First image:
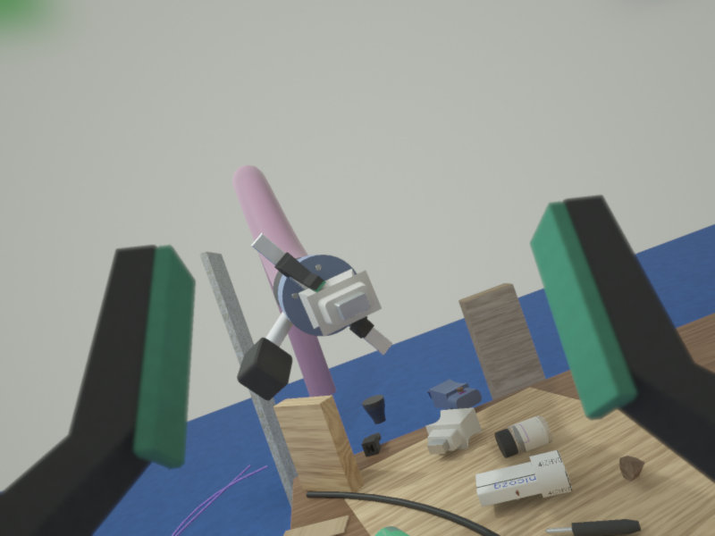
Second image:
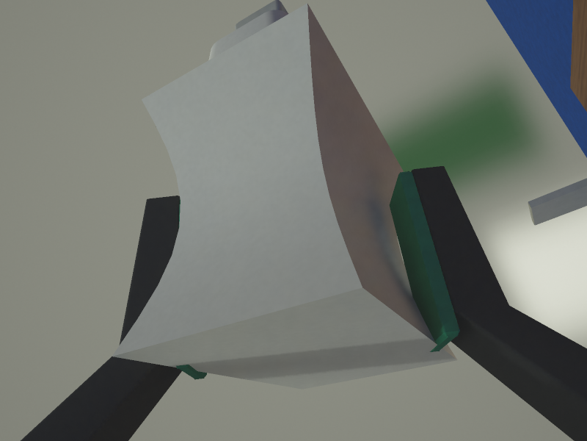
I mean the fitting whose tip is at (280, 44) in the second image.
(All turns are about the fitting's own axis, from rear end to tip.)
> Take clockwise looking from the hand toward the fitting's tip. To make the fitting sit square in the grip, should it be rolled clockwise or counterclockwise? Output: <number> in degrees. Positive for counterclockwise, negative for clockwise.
-26

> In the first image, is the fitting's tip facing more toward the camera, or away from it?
Toward

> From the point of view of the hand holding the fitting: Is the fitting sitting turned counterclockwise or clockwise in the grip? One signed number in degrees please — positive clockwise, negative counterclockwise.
-26
